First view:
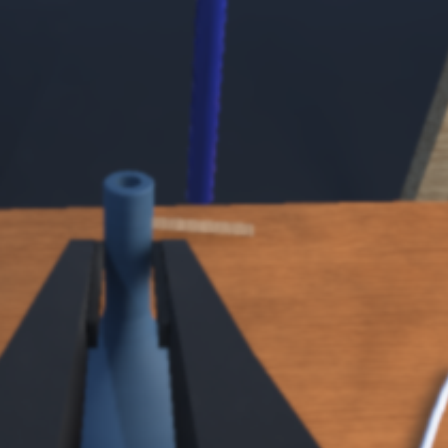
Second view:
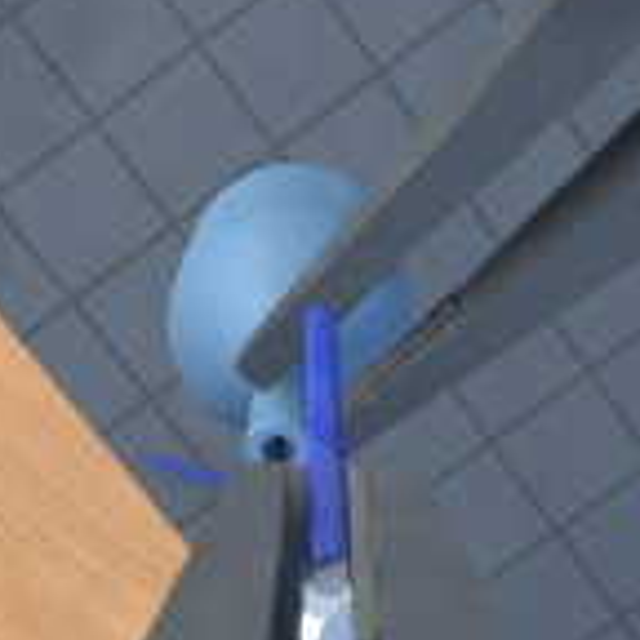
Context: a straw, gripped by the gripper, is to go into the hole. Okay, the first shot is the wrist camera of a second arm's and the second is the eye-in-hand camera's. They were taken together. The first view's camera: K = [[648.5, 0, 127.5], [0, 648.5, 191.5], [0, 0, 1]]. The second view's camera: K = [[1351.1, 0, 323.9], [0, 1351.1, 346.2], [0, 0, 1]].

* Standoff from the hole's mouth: 8.3 mm
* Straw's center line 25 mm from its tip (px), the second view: [323, 381]
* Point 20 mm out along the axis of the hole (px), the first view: [130, 84]
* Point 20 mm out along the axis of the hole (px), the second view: [273, 510]
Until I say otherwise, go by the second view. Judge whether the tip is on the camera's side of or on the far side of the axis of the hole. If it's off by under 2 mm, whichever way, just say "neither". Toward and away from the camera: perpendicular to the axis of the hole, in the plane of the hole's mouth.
Camera's side
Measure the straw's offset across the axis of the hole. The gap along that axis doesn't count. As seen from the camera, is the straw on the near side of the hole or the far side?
near
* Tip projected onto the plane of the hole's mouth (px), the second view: [321, 300]
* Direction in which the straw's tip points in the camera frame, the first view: [0.00, 0.87, 0.48]
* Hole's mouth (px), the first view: [128, 181]
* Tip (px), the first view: [199, 198]
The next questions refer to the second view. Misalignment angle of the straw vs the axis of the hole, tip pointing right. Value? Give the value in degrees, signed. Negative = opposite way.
-1
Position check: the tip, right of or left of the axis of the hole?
Right
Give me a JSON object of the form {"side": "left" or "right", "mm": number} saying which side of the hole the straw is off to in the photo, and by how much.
{"side": "right", "mm": 5.0}
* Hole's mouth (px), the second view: [278, 451]
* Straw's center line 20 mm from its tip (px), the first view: [206, 80]
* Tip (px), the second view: [321, 318]
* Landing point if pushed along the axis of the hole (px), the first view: [196, 242]
